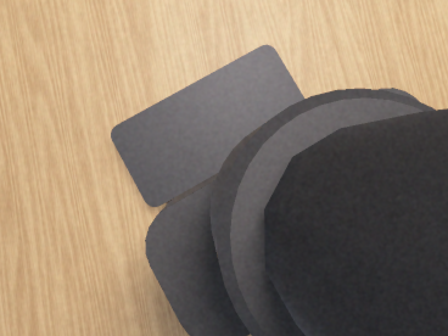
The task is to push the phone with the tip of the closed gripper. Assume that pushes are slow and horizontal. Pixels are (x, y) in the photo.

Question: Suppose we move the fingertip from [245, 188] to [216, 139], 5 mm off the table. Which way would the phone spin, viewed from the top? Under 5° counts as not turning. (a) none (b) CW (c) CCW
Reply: a
